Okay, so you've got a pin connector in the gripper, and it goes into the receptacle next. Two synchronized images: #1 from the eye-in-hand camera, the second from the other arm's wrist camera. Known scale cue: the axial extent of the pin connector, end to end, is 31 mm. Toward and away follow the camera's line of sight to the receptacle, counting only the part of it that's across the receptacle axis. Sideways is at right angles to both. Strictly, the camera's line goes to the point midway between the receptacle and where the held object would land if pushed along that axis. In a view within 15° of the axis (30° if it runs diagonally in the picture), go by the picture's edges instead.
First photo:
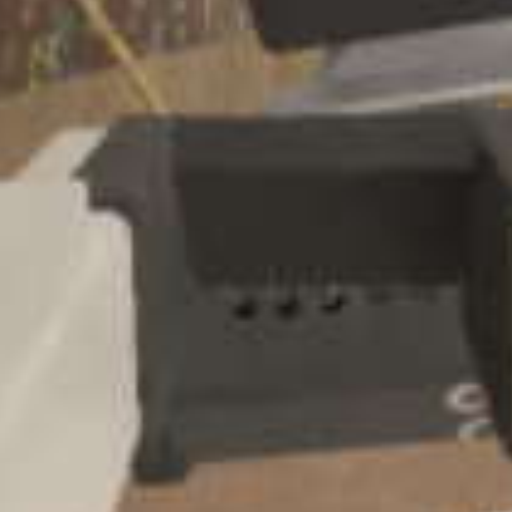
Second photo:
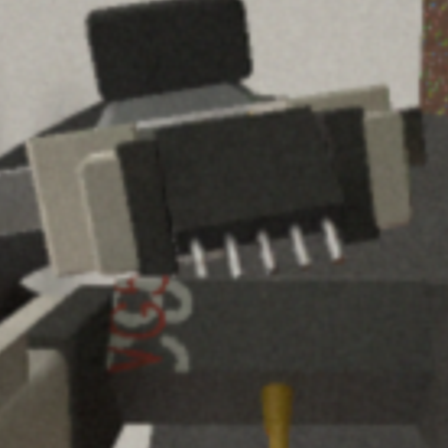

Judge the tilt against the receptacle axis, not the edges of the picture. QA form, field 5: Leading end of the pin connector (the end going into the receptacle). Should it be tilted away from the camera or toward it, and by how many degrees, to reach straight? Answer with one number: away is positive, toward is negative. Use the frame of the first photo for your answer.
-9°
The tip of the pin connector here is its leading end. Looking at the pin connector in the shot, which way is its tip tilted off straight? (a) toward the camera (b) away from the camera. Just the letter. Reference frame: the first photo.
b
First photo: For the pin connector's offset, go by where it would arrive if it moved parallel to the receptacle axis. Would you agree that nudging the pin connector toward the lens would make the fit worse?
Yes
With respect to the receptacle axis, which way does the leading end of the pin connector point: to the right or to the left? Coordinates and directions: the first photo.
Left
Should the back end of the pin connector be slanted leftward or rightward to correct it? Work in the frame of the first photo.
It should be slanted leftward.
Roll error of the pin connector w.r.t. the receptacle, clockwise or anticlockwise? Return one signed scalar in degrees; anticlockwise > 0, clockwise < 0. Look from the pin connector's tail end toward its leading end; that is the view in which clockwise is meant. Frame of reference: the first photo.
0
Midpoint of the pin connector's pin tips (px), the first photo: (326, 296)
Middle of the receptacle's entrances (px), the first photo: (331, 300)
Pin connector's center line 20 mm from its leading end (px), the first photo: (325, 204)
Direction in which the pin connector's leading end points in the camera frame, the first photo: [0.00, 0.49, 0.87]
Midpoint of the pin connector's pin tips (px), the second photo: (273, 272)
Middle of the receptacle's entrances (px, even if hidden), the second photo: (277, 291)
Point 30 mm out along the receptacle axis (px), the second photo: (276, 134)
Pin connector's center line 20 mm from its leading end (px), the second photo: (246, 177)
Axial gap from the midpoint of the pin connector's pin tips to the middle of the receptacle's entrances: 4.8 mm
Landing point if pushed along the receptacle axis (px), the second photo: (273, 300)
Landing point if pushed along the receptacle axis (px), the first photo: (336, 317)
